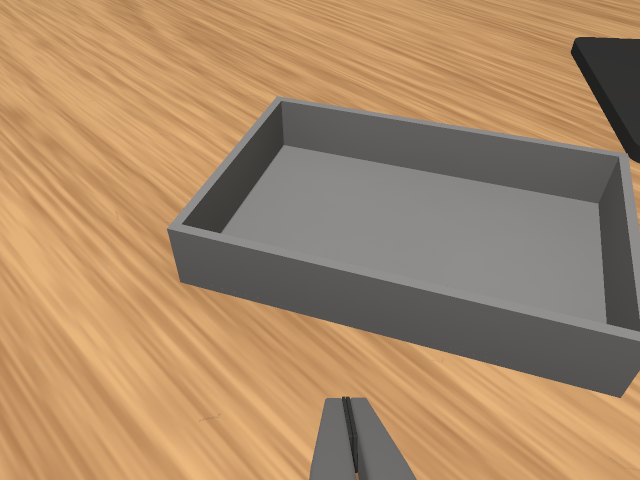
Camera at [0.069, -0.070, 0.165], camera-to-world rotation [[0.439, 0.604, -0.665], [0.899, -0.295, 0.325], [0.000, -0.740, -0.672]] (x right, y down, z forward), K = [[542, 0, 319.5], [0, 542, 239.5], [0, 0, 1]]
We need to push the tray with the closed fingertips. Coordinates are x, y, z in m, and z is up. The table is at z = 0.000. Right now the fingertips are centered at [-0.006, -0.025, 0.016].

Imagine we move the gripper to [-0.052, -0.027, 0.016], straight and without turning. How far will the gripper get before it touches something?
All the way
